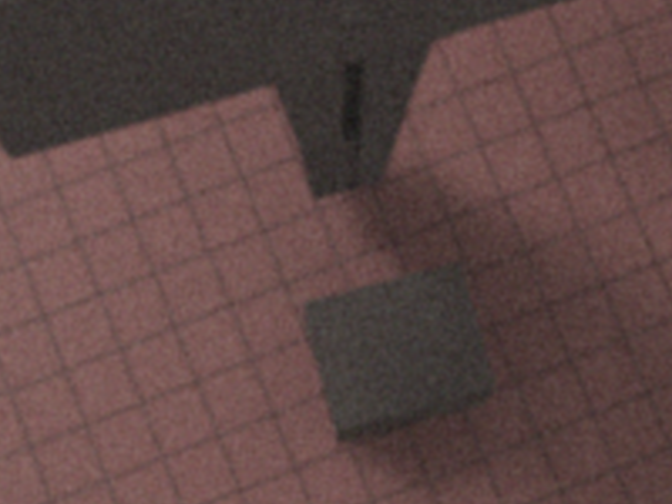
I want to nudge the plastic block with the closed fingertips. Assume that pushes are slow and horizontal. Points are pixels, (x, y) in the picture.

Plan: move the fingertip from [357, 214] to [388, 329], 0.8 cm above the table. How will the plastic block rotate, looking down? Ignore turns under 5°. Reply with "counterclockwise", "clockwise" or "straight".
straight
